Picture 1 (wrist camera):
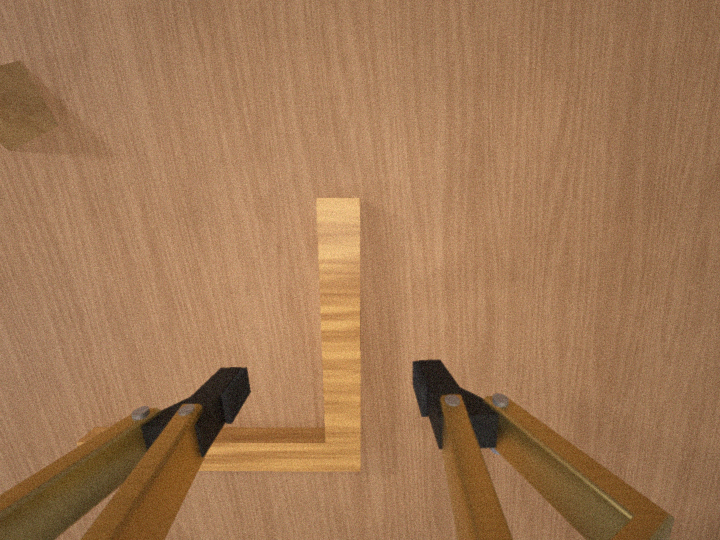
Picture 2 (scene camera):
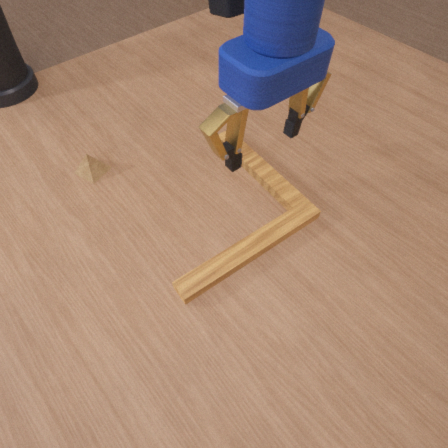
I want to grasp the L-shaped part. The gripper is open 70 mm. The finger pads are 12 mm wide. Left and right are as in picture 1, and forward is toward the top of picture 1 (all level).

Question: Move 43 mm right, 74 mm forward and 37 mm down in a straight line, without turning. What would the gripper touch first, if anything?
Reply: The L-shaped part
